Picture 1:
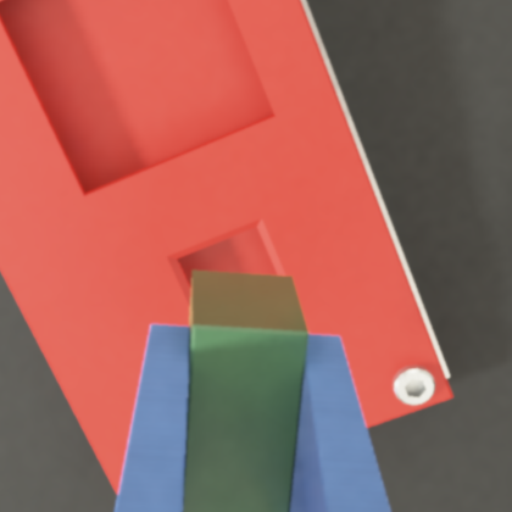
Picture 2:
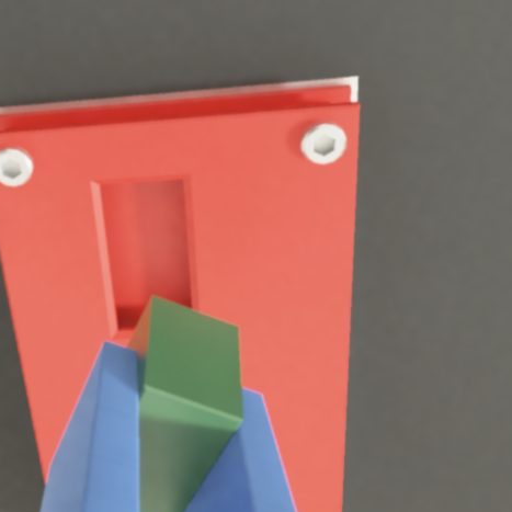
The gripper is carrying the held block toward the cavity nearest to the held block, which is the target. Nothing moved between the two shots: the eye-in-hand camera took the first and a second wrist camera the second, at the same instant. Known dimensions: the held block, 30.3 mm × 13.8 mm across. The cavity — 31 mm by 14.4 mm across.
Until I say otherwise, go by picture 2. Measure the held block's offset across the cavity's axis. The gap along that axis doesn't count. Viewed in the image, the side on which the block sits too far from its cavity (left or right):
Right
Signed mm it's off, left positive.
-2.5 mm
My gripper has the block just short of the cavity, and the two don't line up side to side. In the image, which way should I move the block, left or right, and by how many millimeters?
Left, 2.5 mm
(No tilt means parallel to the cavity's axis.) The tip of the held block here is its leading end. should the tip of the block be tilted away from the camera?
yes
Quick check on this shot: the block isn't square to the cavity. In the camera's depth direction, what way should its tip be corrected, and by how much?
Away from the camera, 2°
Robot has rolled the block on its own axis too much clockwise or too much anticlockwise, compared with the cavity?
clockwise
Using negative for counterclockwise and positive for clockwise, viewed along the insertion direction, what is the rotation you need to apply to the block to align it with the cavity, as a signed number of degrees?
-27°
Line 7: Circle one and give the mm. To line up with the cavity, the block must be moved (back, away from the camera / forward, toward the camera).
Forward, toward the camera, 5.3 mm
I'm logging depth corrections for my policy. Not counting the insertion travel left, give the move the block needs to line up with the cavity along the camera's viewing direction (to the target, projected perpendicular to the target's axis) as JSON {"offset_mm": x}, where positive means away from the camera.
{"offset_mm": -5.3}
